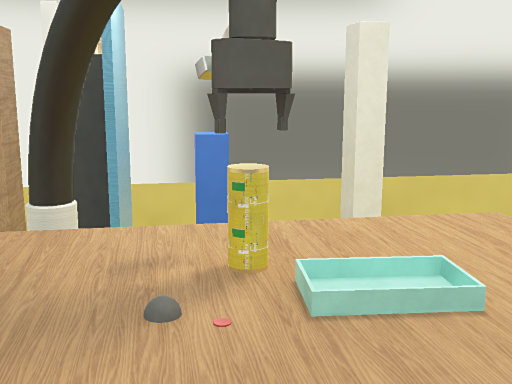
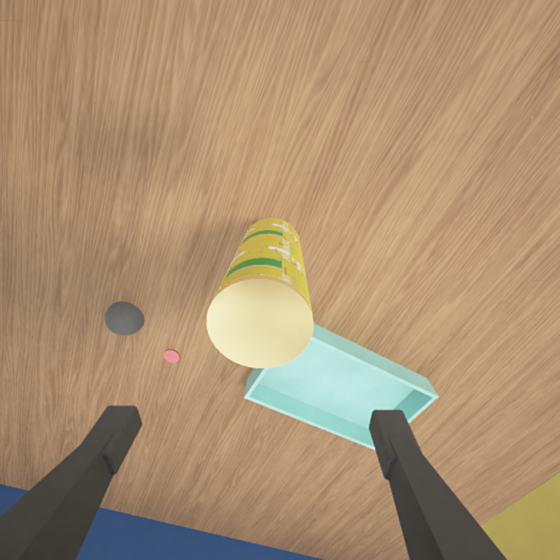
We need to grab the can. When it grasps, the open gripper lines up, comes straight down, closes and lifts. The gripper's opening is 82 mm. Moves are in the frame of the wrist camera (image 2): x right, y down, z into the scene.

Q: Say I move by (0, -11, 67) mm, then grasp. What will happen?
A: It slips out as the fingers close.

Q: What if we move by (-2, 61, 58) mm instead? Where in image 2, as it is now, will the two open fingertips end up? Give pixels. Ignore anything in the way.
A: (190, 470) and (332, 473)

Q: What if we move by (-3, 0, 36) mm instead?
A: (172, 378) and (338, 380)

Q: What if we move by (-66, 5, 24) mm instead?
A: (22, 399) and (203, 401)

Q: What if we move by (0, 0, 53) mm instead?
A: (190, 367) and (337, 369)

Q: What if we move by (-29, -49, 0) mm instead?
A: (59, 278) and (287, 280)

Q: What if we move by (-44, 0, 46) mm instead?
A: (101, 371) and (256, 374)

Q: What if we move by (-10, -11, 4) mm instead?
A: (120, 381) and (340, 384)

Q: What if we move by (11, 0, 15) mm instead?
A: (186, 397) and (385, 400)
